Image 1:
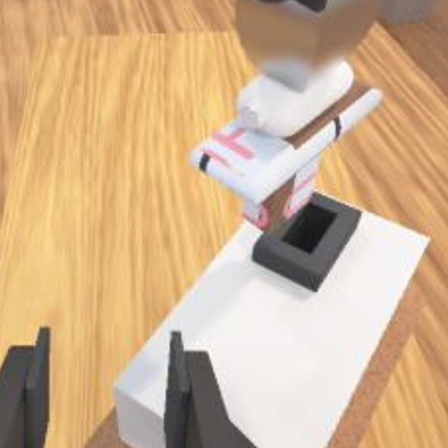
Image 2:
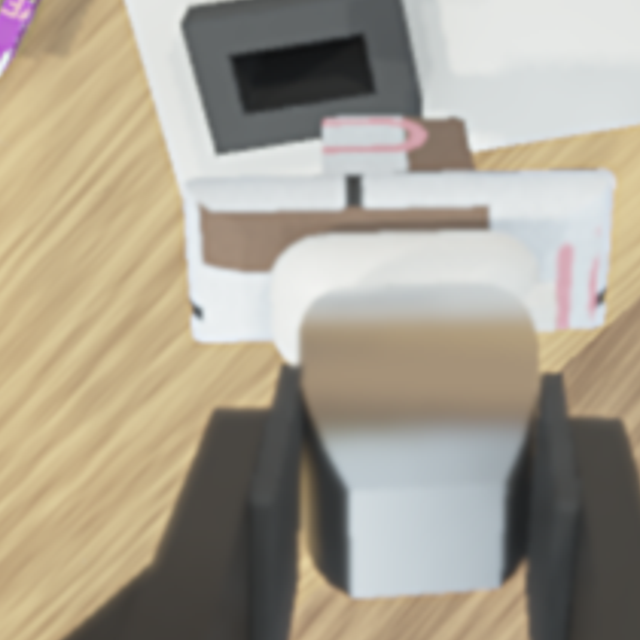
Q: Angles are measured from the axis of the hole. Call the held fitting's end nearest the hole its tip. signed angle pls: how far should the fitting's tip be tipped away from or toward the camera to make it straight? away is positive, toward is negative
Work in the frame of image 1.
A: -4°
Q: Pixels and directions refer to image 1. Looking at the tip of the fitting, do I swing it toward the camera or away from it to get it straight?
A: Toward
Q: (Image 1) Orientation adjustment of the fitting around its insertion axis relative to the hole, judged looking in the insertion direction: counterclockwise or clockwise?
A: counterclockwise
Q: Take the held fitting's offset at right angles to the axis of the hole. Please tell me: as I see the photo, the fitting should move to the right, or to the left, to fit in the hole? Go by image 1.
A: To the right
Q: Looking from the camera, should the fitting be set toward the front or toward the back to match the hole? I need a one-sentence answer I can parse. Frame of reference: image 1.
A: It should be set toward the back.
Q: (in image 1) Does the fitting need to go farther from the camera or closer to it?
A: Farther from the camera, by 9 mm.
